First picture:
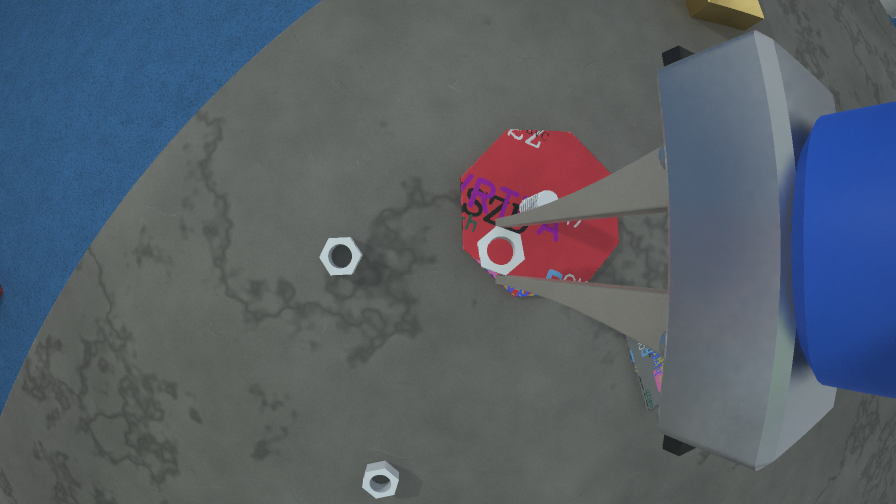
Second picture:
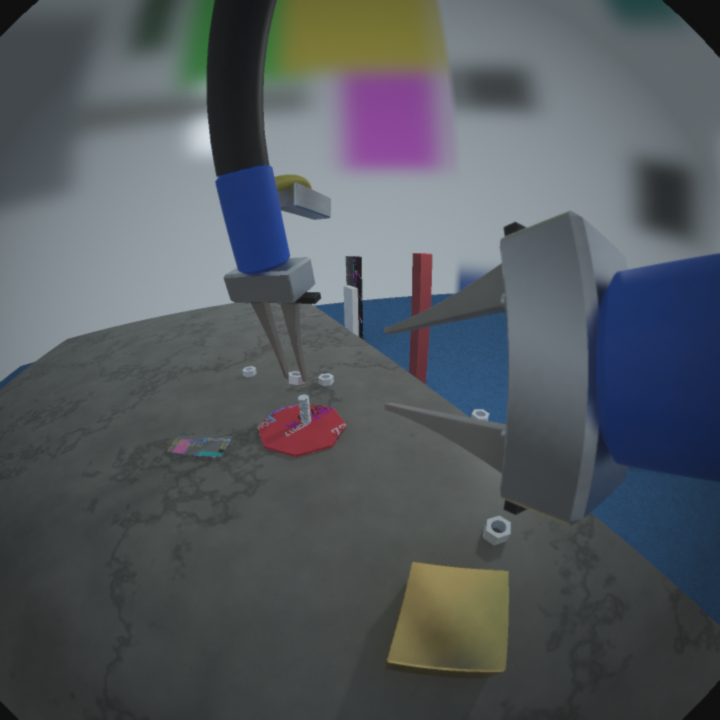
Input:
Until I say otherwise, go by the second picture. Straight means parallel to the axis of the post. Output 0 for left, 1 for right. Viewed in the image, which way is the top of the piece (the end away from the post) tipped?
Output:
1
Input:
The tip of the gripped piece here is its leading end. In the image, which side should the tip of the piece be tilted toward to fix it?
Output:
Right
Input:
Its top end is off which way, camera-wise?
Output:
Away from the camera.
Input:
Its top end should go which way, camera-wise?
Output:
Toward the camera.
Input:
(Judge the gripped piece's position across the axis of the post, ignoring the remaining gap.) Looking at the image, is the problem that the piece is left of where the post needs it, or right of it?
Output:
It's left of it.
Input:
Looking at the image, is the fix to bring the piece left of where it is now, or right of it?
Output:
The fix is to bring it right.
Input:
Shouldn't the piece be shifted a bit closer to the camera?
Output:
Yes
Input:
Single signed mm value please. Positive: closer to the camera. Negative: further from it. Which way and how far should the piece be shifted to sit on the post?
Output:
29
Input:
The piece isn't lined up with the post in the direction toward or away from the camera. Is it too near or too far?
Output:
Too far
